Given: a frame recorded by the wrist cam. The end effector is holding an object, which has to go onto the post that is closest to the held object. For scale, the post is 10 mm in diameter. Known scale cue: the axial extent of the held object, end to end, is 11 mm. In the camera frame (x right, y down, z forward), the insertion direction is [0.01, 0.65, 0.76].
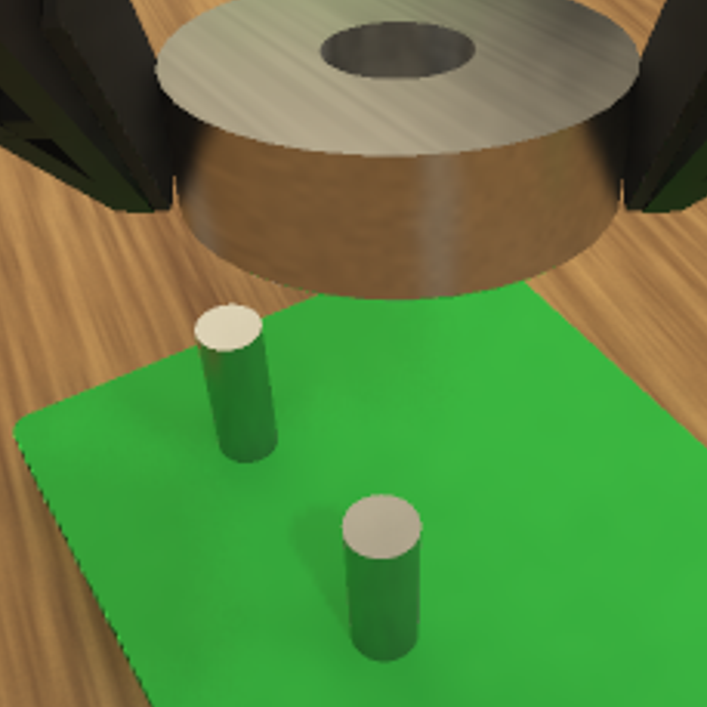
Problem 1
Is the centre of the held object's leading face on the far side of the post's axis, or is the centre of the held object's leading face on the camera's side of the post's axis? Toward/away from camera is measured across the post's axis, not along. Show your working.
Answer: Lower end at (399, 181), post at (381, 526)
Gap along the axis ≈ 52.7 mm
Pushed straight on, it lands at (401, 536)
Its miss has a component of 11.1 px towards the camera
Scale that way ≈ 6.46 px/mm
Offset = 11.1 / 6.46 = 1.7 mm
=> camera's side
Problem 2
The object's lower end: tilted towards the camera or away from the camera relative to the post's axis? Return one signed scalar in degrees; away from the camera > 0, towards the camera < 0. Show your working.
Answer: If it were straight, the object would be seen about 55° from end-on
It's seen about 63° from end-on
Its tail end leans 63 - 55 = 8° away from the camera, so its lower end points towards the camera
=> -8
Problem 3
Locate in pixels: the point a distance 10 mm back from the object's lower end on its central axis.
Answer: (397, 66)
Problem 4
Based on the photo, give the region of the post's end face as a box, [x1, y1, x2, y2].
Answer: [342, 494, 420, 558]
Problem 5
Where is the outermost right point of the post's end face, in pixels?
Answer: (421, 525)
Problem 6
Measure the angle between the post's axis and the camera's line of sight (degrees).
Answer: 36 degrees
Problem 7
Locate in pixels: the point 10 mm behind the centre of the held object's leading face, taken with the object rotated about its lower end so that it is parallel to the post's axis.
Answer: (398, 74)
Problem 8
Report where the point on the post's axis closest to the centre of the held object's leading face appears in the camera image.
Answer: (370, 170)
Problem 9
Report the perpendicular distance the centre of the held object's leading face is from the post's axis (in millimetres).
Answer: 3.0 mm
